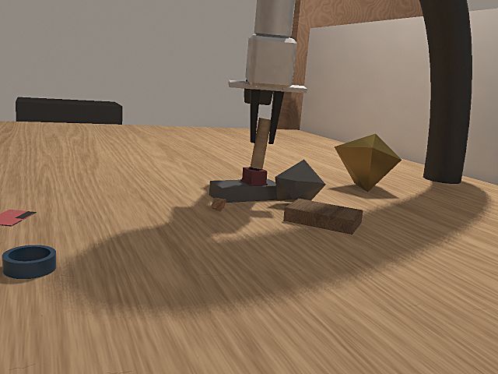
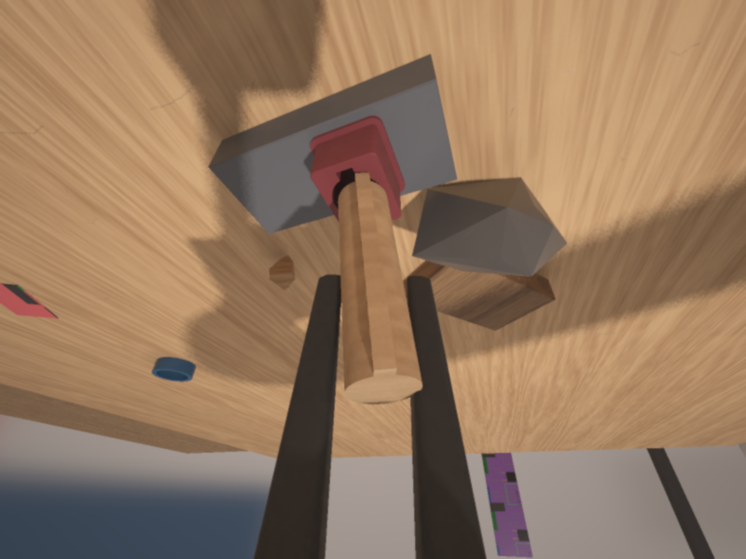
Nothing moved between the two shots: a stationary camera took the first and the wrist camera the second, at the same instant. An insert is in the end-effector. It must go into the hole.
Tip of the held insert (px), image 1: (256, 167)

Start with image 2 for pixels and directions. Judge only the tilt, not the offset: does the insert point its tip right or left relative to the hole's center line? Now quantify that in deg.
6° left

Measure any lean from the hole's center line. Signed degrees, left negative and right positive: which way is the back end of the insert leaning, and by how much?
+6°
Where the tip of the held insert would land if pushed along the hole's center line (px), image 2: (363, 197)
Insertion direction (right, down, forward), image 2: [0.02, -0.81, 0.59]
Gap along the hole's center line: 2.0 mm
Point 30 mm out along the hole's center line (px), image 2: (353, 265)
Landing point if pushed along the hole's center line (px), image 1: (256, 169)
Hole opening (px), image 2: (358, 197)

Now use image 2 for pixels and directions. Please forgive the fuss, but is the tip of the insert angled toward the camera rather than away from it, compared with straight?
No

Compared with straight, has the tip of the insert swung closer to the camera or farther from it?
farther
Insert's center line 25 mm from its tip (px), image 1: (259, 149)
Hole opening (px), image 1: (255, 169)
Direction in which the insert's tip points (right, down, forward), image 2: [-0.09, -0.77, 0.63]

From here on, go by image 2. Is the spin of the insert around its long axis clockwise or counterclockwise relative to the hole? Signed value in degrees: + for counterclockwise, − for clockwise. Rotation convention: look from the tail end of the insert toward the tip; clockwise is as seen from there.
-21
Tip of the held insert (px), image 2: (362, 201)

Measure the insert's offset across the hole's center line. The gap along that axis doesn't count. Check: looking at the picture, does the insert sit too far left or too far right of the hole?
Too far right

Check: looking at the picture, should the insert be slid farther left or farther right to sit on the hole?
Farther left
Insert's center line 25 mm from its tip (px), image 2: (368, 254)
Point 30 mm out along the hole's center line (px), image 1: (256, 146)
